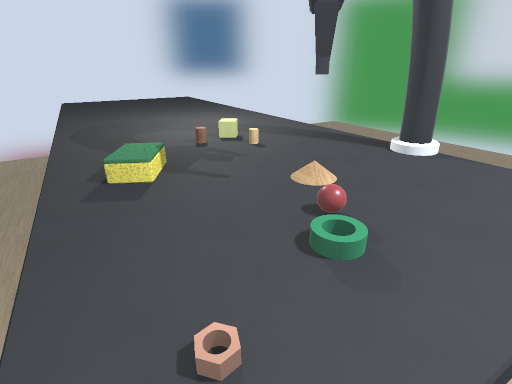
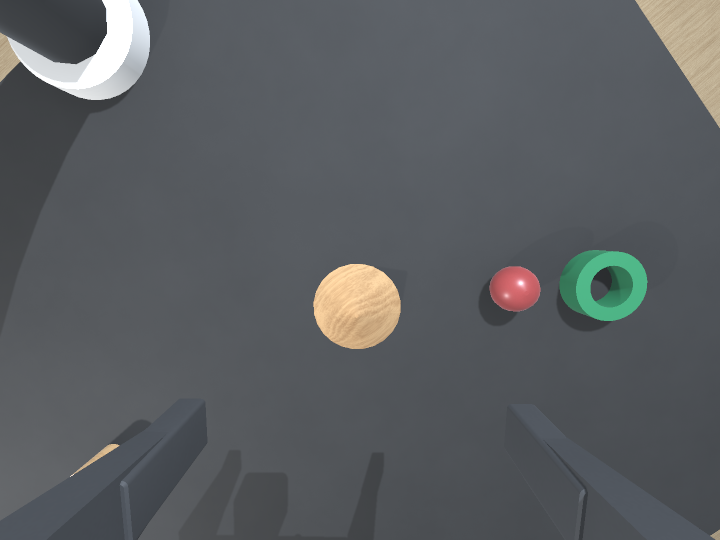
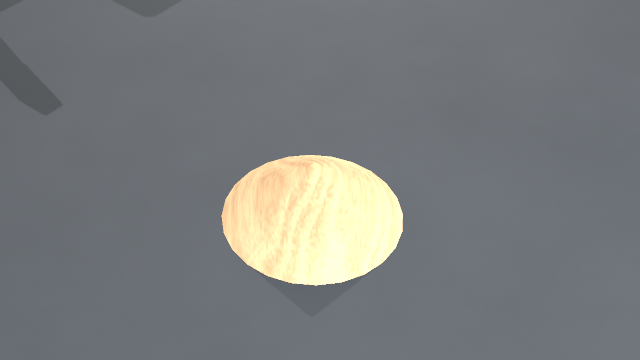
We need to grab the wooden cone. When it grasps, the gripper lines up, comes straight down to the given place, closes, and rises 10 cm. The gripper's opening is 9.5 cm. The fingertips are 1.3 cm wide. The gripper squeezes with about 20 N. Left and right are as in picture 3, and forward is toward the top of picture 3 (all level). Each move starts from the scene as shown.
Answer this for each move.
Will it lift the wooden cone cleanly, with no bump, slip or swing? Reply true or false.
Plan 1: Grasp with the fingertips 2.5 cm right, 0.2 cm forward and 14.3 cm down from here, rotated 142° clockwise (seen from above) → false
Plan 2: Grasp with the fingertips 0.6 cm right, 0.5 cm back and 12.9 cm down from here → false
